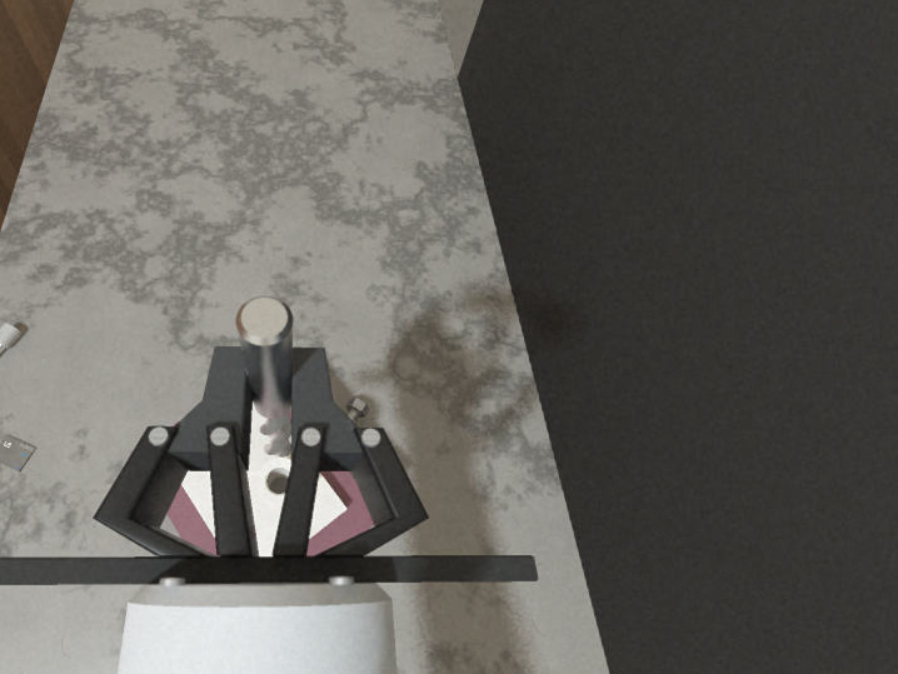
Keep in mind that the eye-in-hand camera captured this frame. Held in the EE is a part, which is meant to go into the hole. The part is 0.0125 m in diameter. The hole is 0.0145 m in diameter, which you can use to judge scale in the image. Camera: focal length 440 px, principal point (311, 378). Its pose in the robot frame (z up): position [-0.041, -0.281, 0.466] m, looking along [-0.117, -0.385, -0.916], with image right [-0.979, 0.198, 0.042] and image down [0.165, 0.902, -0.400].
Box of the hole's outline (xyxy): [266, 466, 292, 493]
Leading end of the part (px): (277, 450)
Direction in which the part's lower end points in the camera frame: [-0.05, 0.39, 0.92]
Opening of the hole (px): (279, 480)
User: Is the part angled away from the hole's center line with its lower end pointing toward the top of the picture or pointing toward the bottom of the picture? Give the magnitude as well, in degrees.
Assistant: Up, 1 deg
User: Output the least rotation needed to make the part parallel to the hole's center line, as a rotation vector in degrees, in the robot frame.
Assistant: [1, 0, 0]
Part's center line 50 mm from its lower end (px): (273, 416)
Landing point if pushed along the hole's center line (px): (279, 470)
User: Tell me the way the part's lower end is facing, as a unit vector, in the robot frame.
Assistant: [0.00, -0.01, -1.00]
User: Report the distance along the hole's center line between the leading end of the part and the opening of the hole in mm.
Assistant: Unclear when looking along the axis: roughly 30 to 56 mm. A look from the side would help.
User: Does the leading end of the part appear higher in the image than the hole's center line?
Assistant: Yes
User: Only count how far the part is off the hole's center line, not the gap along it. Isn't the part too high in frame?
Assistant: Yes
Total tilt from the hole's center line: 1 deg
